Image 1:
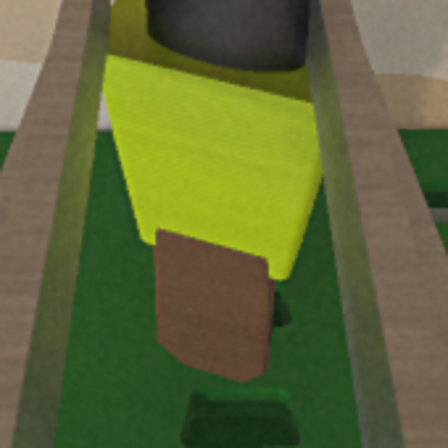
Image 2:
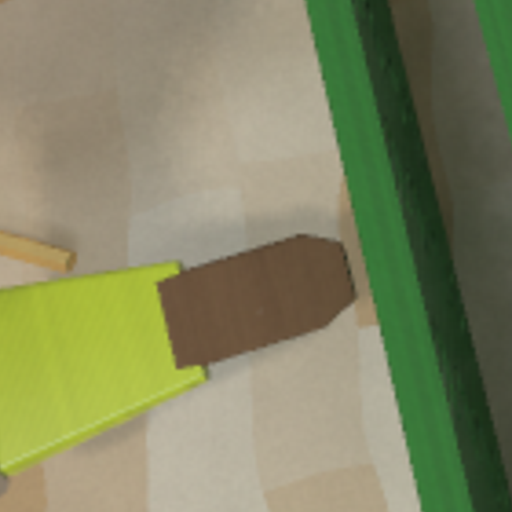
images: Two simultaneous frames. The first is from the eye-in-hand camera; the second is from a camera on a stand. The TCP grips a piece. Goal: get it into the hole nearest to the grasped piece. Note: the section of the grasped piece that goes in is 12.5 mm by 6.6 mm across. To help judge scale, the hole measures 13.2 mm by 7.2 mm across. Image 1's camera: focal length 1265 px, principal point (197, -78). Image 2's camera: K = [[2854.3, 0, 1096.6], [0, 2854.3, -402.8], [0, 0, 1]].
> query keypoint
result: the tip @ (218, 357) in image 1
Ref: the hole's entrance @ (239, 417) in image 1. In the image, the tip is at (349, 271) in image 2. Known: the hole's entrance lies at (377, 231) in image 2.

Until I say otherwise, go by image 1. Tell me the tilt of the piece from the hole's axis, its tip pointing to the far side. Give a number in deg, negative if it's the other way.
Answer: 0
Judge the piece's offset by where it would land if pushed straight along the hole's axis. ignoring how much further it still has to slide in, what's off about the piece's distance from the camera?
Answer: it's too far
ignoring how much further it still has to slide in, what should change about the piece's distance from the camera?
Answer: make it closer
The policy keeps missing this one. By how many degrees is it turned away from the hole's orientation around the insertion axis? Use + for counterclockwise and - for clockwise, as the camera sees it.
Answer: -19°
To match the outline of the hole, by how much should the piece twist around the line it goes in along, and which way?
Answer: Anticlockwise, 19°.
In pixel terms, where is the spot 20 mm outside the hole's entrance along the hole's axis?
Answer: (242, 303)
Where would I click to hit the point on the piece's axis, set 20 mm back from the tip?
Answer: (221, 238)
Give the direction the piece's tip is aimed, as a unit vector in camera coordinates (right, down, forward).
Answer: [0.00, 0.81, 0.59]
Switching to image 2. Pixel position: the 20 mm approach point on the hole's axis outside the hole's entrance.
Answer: (223, 280)
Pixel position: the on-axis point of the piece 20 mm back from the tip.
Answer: (195, 319)
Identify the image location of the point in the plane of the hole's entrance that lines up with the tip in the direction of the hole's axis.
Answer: (387, 259)
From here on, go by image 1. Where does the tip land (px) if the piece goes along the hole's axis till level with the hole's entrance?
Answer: (218, 384)
